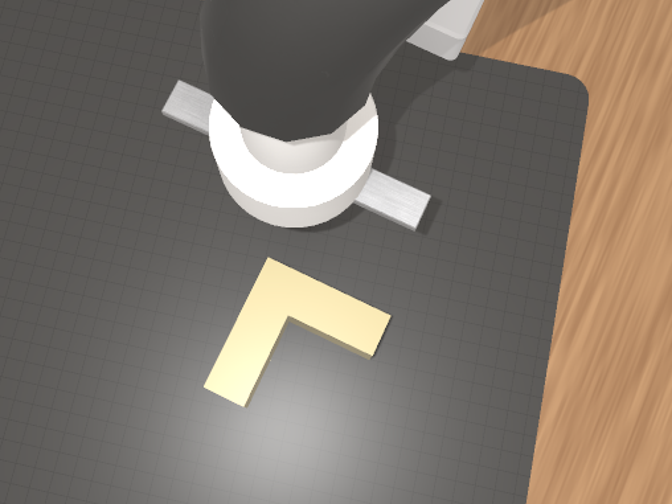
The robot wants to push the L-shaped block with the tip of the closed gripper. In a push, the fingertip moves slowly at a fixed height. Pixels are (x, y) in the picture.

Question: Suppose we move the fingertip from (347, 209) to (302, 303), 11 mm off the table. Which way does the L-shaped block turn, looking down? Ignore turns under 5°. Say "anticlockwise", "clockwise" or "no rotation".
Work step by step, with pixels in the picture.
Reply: In the picture, it goes mostly down.
The center of mass is at (289, 327).
The push's line passes through the center of mass.
Pushing down, through the center of mass, slides it with almost no turn.
Answer: no rotation
